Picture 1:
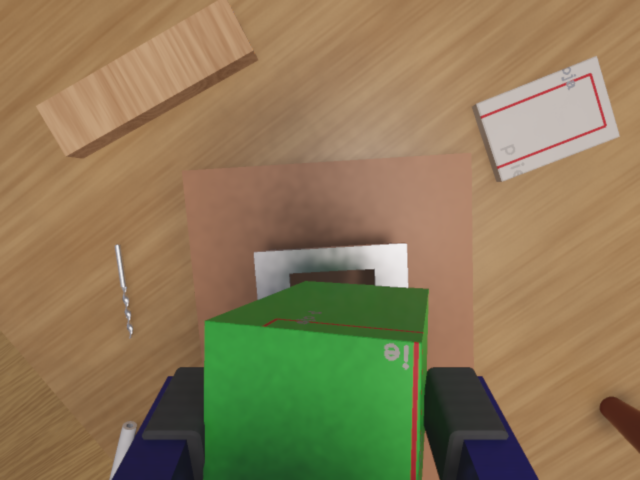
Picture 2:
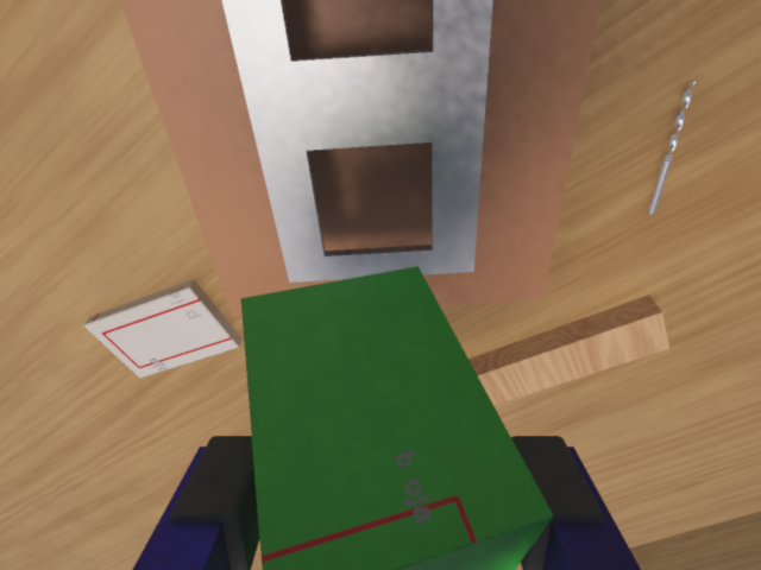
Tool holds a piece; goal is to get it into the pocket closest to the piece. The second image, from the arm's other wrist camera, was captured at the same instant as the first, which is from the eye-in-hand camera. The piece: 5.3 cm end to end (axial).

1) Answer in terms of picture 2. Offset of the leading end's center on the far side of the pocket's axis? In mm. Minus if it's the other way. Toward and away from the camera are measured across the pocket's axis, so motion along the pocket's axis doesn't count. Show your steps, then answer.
Picture 2: leading end at (338, 339), pocket at (374, 204)
Picture 1: leading end at (363, 346), pocket at (334, 312)
Let g be the gap along the axis, d the offset away from picture 2's camera, and s the offset to the right in picture 2
s ≈ -7.4 mm
In picture 2 it looks 31.6 mm out along the axis: 0.45 g + 0.89 d + 0.05 s = 31.6
In picture 1 it looks 10.1 mm out along the axis: 0.32 g - 0.94 d - 0.11 s = 10.1
Solving: g = 54.1 mm, d = 8.6 mm
Answer: +8.6

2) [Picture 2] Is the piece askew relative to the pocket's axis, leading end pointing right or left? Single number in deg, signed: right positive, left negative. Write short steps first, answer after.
Leading end at (338, 339)
30 mm back along its center line: (371, 458)
If it were straight, that would be at (326, 455)
The difference has a component of 45.6 px right
At about 5.45 px/mm, that's 45.6 / 5.45 = 8.4 mm
Its back end leans asin(8.4 / 30) = 16° that way, so its leading end points left
Answer: -16

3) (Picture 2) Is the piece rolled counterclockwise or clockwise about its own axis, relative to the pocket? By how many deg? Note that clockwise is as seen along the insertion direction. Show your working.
Across its leading end, its midline runs from (257, 356) to (413, 323)
Matched to the pocket, that would run from (258, 360) to (413, 320)
So it's rolled about 4° clockwise
Answer: 4° clockwise

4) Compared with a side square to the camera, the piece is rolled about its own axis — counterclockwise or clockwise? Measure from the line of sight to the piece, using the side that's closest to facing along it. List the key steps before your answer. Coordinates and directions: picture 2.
Across its leading end, its midline runs from (257, 356) to (413, 323)
Square to the camera, that would run from (259, 362) to (413, 317)
So it's rolled about 7° clockwise
Answer: Clockwise

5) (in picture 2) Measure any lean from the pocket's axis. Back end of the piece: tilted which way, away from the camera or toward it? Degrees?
Away from the camera, 5°

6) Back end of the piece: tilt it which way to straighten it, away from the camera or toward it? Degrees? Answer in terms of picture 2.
Toward the camera, 5°

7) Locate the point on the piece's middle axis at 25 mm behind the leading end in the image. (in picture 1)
(343, 378)

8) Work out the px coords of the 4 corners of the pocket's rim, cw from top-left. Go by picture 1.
(288, 273), (374, 268), (378, 350), (295, 355)

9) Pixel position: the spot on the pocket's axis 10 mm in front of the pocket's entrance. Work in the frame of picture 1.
(334, 320)

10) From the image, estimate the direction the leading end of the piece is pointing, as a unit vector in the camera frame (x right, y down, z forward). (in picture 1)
[0.29, -0.02, 0.96]

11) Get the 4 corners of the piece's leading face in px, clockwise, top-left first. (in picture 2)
(240, 297), (417, 265), (409, 369), (270, 402)

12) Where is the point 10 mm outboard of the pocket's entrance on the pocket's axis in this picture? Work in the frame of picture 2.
(373, 218)

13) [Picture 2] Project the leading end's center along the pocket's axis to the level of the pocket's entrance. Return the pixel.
(350, 225)

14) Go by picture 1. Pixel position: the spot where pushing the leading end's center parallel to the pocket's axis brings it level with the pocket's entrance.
(352, 295)
